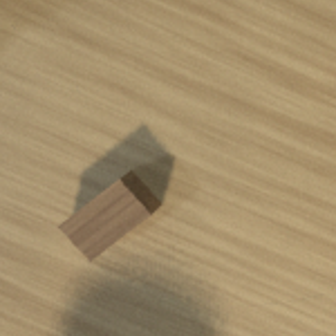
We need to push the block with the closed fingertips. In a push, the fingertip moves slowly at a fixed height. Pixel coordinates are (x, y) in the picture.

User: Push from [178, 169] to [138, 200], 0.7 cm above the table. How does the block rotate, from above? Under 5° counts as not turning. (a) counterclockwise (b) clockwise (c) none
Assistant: c
